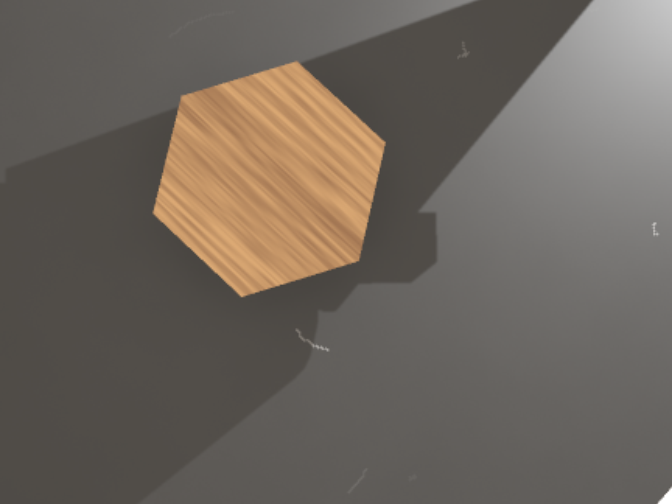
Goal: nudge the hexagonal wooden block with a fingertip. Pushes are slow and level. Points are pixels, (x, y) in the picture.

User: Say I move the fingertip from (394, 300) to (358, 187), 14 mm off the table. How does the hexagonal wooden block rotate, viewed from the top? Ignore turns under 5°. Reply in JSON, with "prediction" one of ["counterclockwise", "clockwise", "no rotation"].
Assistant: {"prediction": "counterclockwise"}
